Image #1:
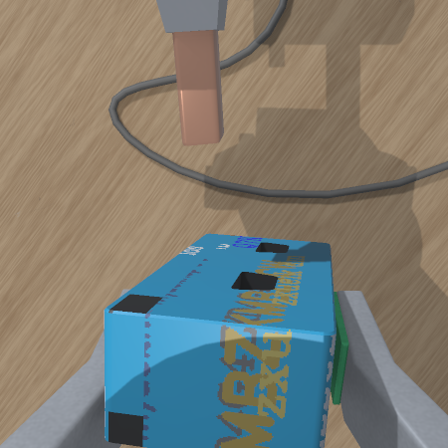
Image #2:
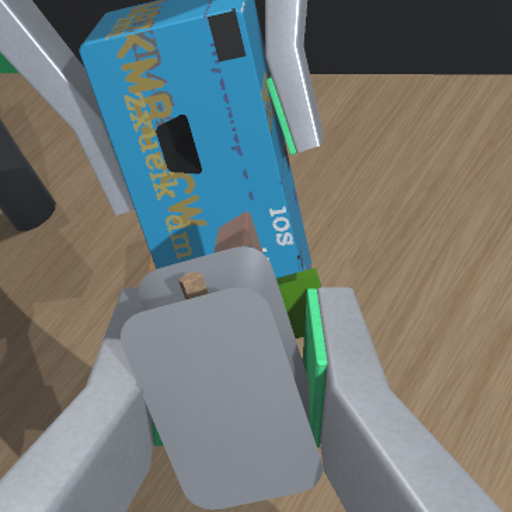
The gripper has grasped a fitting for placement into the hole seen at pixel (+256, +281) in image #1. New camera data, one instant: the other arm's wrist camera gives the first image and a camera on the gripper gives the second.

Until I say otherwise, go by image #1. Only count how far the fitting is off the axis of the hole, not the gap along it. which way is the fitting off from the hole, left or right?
left
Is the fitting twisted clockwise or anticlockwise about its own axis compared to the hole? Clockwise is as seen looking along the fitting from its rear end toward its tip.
Anticlockwise
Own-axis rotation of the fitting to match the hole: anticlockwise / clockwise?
Clockwise
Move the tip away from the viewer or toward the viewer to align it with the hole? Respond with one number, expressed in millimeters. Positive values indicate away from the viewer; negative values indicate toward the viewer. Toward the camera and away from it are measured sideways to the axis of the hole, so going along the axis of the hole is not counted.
-14
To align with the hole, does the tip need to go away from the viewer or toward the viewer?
Toward
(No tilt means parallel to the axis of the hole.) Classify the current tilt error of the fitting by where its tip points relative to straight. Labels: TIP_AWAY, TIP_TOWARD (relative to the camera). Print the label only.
TIP_AWAY
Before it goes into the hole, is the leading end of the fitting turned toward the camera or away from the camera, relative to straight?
away
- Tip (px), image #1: (204, 139)
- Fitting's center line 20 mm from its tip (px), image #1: (196, 27)
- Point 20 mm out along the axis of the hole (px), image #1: (263, 170)
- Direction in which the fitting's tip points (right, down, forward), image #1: [0.06, 0.91, 0.40]
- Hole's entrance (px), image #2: (178, 147)
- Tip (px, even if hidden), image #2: (242, 246)
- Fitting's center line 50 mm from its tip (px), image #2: (227, 384)
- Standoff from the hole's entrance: 25 mm
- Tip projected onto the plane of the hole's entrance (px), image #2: (251, 185)
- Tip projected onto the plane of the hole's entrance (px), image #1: (199, 262)
